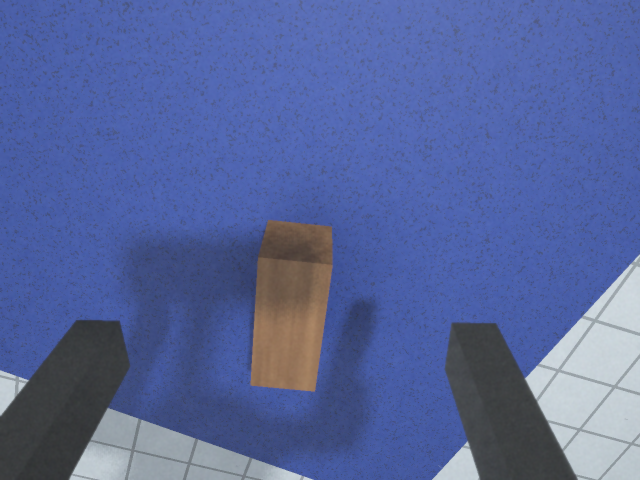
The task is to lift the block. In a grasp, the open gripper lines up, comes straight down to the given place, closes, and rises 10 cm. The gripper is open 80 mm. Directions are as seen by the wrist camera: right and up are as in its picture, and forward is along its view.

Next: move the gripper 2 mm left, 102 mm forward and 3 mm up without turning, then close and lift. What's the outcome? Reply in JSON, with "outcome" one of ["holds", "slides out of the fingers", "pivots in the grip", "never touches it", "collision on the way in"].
{"outcome": "holds"}
